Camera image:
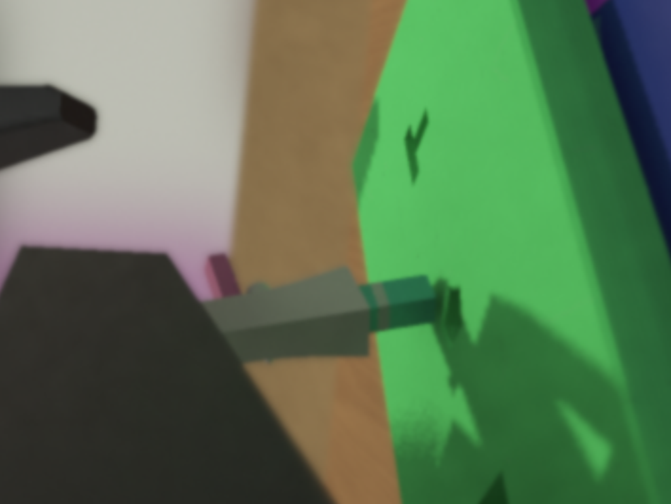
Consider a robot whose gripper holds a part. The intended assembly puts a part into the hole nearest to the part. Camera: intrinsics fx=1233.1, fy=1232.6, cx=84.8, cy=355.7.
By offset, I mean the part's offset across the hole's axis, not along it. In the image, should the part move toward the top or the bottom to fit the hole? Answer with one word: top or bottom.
bottom
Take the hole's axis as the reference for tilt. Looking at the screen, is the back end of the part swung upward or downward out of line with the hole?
downward
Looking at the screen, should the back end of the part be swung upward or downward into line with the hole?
upward
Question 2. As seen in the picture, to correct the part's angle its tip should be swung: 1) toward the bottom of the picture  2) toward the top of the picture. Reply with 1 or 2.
1
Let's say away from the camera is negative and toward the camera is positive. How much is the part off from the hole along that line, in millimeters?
-4.4 mm
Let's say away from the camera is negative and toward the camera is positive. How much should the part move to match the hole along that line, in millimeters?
+4.4 mm
